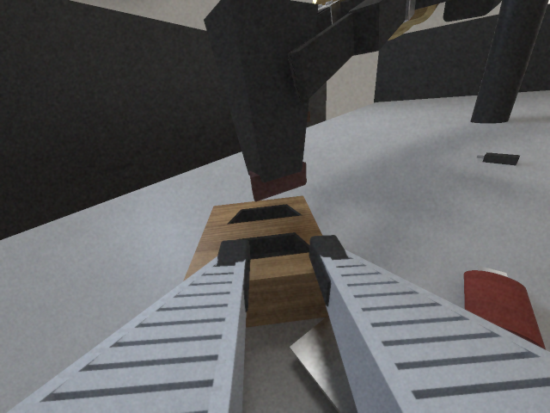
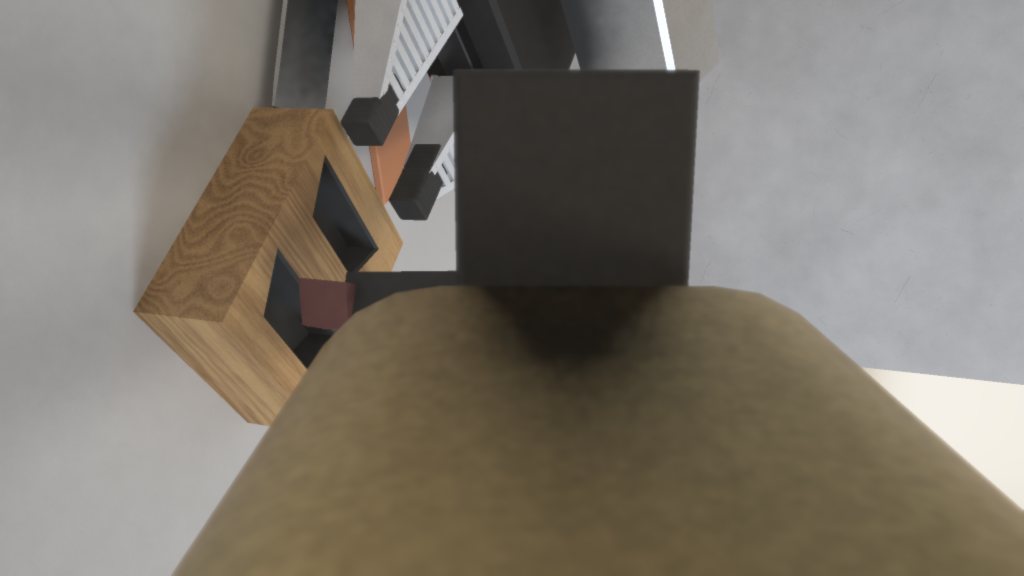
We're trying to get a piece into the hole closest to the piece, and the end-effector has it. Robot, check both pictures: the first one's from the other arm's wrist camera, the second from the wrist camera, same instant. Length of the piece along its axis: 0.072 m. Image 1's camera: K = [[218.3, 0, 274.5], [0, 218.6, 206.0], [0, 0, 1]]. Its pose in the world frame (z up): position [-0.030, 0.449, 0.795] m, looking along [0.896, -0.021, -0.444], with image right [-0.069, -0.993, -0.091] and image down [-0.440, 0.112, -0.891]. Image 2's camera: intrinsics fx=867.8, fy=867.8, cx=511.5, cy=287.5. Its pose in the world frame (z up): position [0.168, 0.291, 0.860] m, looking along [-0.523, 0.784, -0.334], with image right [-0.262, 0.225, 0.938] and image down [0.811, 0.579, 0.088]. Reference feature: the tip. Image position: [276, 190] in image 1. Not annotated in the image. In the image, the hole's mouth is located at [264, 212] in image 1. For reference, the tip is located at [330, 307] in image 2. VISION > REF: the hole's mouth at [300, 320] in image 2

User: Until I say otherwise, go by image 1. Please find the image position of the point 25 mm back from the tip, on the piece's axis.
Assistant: [272, 141]

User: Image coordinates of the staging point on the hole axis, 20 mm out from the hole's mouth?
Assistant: [259, 178]

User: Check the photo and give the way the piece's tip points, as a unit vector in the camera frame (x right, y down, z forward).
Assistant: [0.09, 0.89, 0.44]

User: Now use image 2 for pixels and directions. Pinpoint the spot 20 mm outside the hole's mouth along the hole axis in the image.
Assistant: [371, 328]

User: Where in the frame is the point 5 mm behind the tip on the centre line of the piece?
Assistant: [349, 309]

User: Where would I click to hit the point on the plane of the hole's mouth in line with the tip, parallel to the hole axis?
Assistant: [286, 302]

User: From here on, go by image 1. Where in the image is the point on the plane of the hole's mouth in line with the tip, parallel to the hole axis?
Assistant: [278, 211]

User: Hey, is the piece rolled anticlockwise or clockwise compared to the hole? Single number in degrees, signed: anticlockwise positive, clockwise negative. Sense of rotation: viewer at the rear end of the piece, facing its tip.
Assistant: 28

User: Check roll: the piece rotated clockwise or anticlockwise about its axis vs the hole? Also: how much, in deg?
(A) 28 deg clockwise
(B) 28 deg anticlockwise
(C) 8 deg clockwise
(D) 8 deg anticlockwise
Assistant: B

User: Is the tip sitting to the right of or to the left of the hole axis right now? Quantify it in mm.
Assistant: 7.9 mm right

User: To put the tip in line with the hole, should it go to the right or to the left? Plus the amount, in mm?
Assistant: 7.9 mm left

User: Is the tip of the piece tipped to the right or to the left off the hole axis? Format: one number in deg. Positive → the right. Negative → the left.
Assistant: 0
